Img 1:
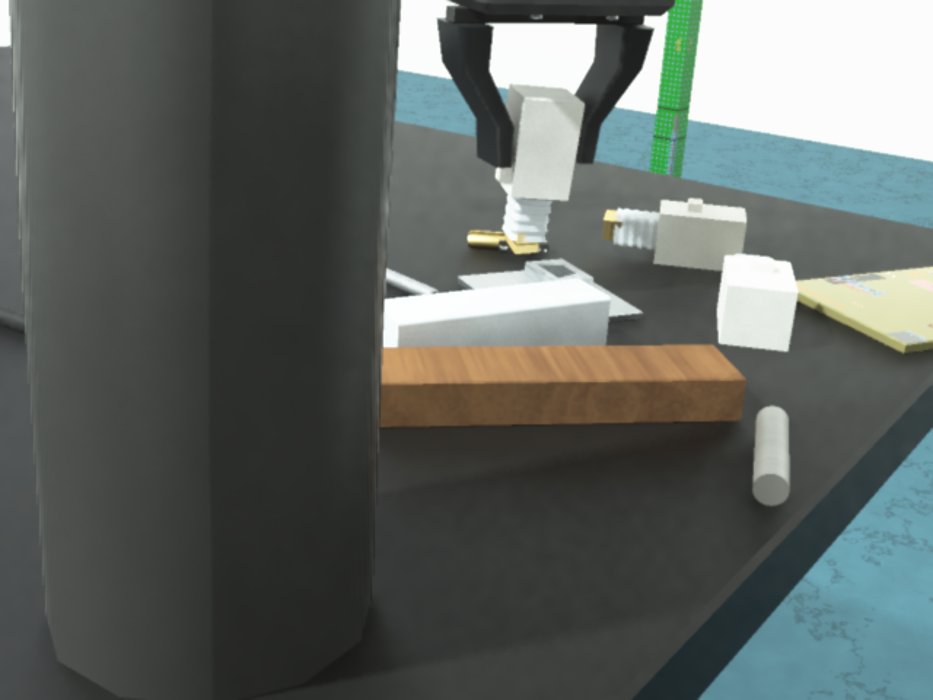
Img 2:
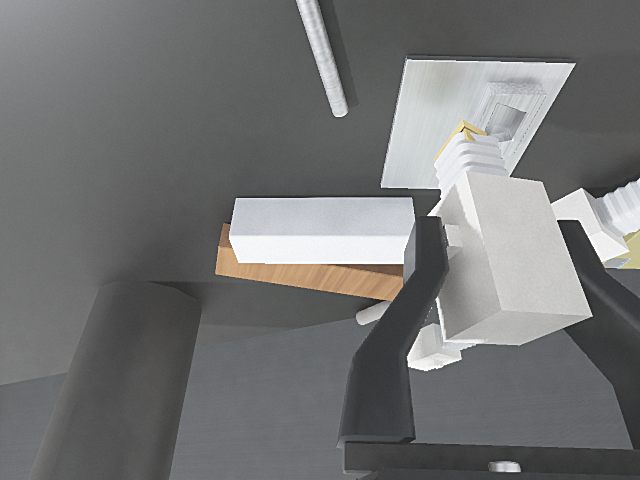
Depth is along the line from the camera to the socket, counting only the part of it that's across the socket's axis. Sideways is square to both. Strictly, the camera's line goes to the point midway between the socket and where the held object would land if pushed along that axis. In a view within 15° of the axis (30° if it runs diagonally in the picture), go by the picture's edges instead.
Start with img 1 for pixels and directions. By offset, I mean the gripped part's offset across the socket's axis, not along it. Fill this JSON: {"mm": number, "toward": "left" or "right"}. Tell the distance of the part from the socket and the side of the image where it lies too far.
{"mm": 17, "toward": "left"}
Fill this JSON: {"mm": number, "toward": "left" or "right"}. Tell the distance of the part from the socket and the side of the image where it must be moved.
{"mm": 17, "toward": "right"}
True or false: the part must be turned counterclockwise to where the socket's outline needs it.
True
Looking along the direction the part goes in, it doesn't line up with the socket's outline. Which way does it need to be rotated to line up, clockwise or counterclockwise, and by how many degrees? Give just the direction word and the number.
counterclockwise 13
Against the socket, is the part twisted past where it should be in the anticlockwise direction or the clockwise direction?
clockwise
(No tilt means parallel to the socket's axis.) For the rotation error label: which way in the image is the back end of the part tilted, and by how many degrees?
Right, 4°
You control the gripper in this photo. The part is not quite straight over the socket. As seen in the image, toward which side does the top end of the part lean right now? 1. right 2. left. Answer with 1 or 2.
1
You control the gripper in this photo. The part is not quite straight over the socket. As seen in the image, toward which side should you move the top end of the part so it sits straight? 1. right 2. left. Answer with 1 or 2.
2
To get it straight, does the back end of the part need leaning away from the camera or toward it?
Away from the camera
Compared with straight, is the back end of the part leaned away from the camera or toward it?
Toward the camera
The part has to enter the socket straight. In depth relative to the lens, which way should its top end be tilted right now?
Away from the lens
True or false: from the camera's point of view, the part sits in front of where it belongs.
True
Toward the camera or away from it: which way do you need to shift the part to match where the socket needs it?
Away
